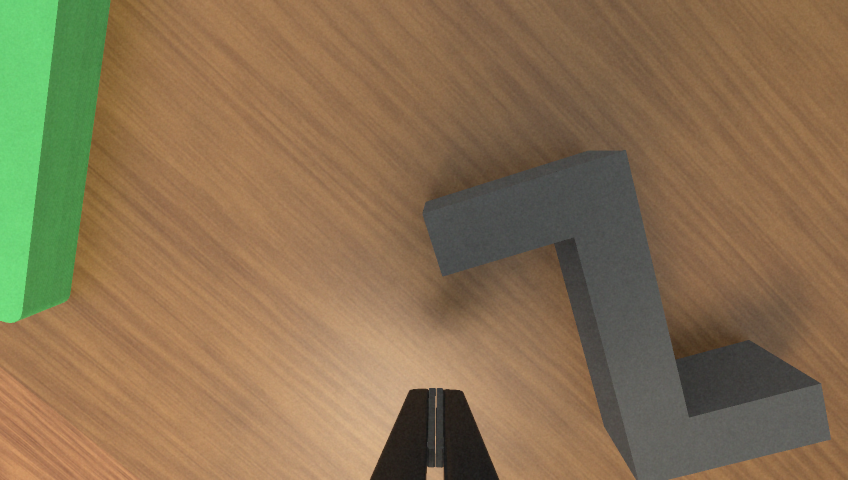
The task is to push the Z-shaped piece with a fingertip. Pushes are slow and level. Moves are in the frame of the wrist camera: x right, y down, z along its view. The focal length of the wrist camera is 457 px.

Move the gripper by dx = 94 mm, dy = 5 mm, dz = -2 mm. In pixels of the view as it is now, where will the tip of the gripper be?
(738, 415)

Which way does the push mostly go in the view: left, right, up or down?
right

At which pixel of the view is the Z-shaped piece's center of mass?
(613, 311)

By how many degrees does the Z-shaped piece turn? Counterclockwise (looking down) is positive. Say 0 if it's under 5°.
31

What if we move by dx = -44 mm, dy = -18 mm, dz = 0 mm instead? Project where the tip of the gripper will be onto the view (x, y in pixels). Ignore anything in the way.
(296, 339)

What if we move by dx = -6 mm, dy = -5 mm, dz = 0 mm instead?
(415, 379)

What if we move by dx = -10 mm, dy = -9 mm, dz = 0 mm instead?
(405, 367)

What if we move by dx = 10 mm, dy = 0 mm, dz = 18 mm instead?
(463, 378)

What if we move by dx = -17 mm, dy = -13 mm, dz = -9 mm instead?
(378, 361)
